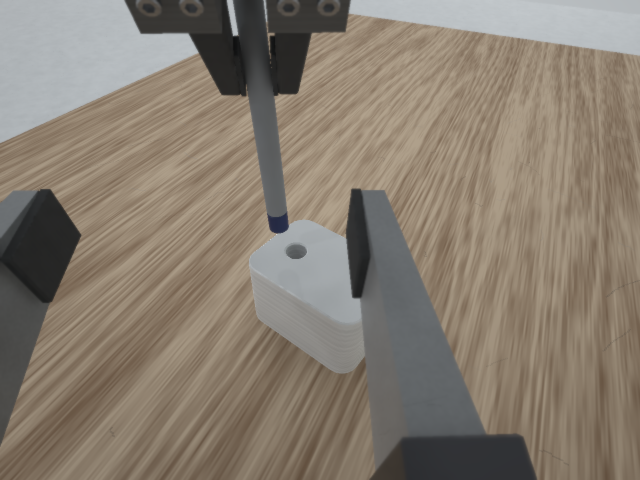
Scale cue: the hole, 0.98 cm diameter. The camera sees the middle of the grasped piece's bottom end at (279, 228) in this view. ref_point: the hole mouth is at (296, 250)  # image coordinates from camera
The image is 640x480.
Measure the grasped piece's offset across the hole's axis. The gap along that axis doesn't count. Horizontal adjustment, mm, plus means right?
7 mm
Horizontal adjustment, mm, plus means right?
7 mm
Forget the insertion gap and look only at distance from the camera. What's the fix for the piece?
Move it toward the camera.
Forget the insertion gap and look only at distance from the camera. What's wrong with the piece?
Too far from the camera.
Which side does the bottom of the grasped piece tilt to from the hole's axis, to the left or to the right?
Right
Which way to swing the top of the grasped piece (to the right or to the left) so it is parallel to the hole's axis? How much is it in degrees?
3 degrees right
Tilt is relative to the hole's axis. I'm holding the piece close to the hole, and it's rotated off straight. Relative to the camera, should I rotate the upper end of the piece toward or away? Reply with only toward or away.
away
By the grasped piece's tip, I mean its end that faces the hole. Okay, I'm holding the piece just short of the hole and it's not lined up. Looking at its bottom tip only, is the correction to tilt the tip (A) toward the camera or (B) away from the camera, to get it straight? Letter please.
A
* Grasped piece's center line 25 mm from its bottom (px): (273, 183)
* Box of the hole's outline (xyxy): [285, 243, 306, 258]
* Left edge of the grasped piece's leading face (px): (271, 228)
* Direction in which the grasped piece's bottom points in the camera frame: [0.03, 0.70, 0.71]
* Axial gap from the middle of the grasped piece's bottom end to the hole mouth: 11 mm
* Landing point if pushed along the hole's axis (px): (280, 246)
